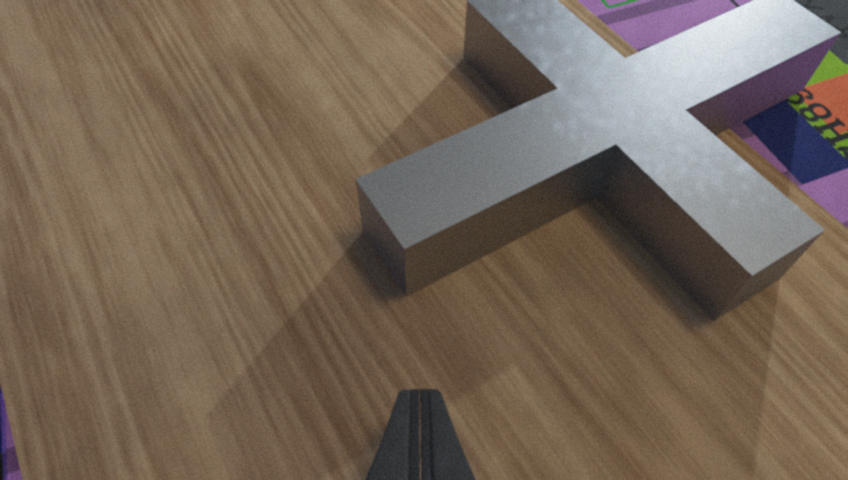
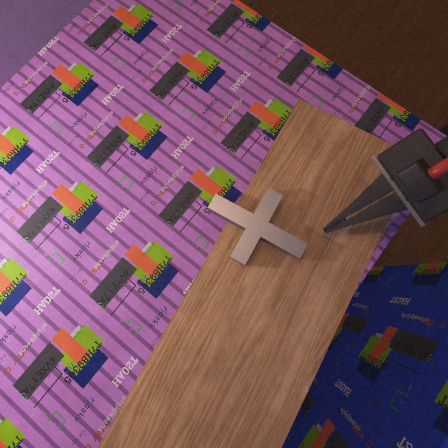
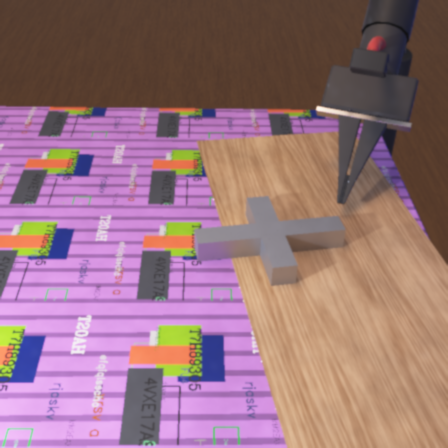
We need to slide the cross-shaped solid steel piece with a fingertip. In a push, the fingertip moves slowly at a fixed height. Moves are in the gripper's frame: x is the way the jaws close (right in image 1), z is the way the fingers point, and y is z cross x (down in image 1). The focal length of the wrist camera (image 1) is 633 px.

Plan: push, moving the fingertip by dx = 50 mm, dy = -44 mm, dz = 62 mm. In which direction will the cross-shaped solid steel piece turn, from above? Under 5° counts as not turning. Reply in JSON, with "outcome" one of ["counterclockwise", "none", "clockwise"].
{"outcome": "clockwise"}
